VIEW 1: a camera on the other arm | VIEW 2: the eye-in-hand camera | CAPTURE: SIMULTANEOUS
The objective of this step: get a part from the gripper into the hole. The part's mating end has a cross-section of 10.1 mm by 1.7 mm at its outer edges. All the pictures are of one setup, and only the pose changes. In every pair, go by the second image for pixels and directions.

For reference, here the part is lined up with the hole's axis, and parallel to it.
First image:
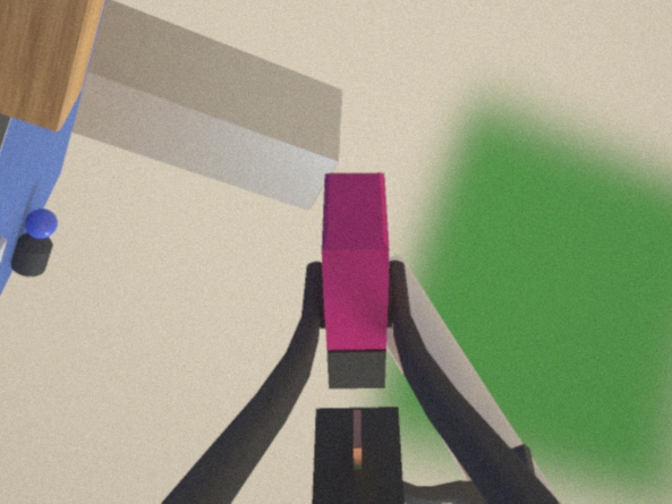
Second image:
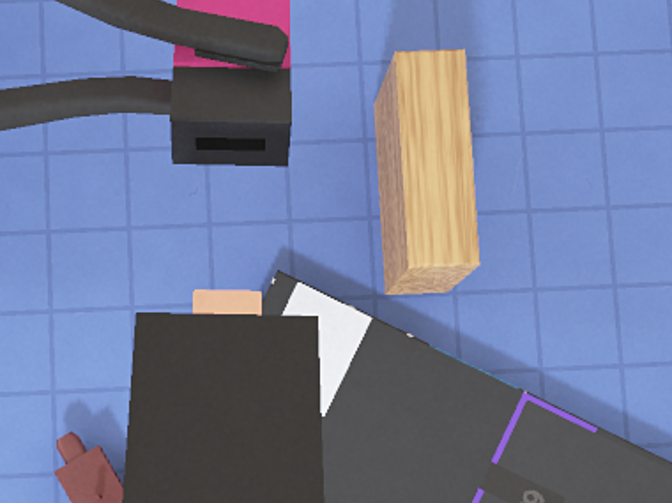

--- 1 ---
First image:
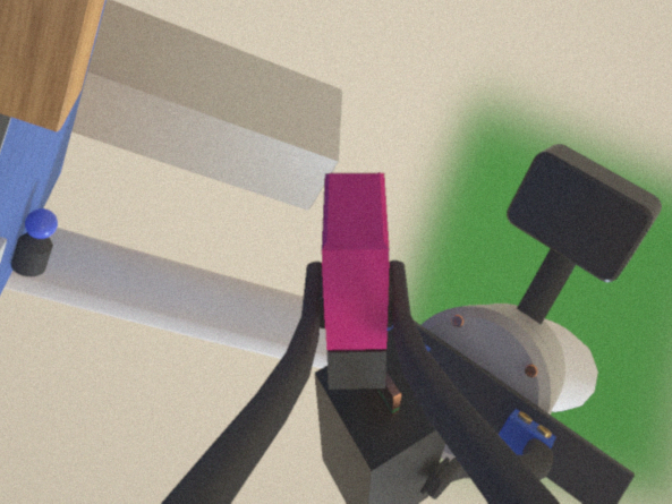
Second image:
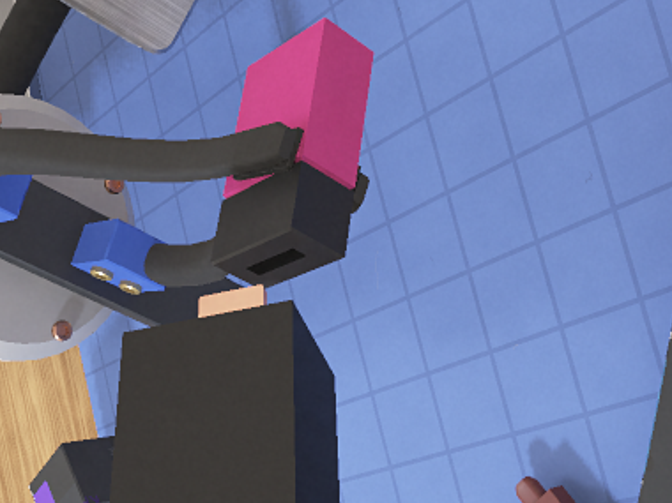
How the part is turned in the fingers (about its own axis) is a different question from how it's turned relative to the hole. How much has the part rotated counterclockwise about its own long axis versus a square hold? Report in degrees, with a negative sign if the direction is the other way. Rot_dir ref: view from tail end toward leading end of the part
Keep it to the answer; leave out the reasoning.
+21

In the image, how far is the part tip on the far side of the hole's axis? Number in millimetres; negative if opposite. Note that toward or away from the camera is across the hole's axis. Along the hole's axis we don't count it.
-2.3
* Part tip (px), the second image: (233, 293)

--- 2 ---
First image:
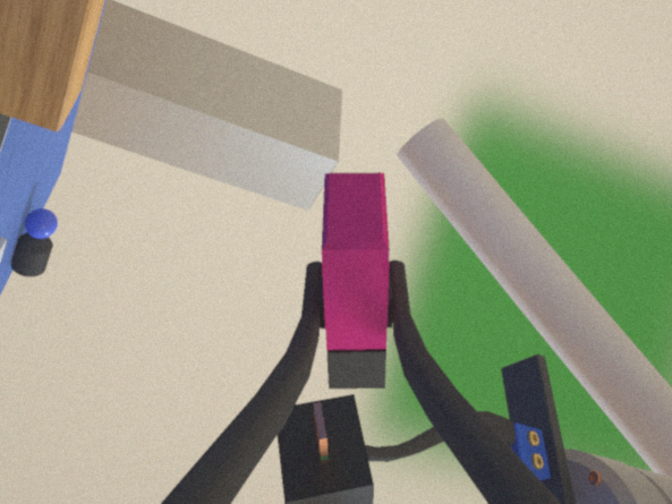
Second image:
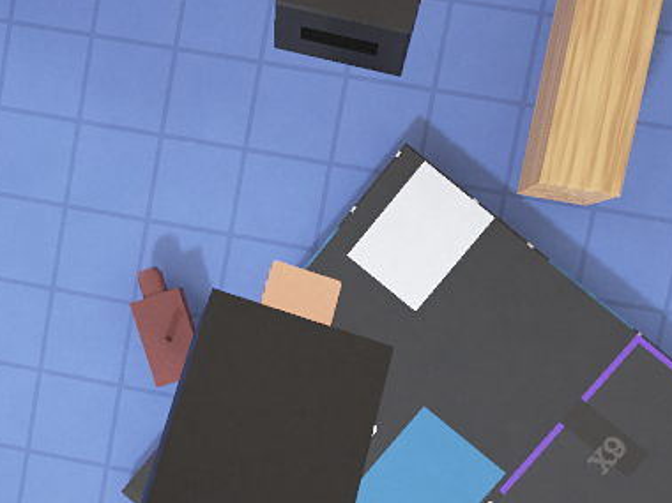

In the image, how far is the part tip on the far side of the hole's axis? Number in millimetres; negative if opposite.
+8.4
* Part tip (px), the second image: (306, 272)

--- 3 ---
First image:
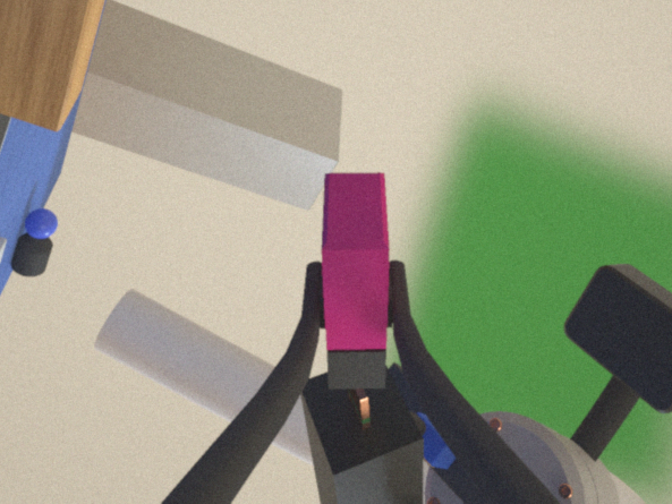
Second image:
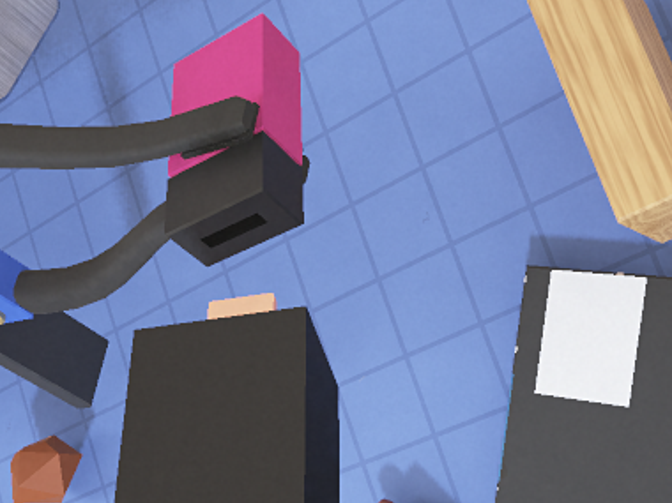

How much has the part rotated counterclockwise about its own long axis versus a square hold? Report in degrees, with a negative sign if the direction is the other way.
+17

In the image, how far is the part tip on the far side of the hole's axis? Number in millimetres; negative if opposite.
-0.9
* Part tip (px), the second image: (242, 300)
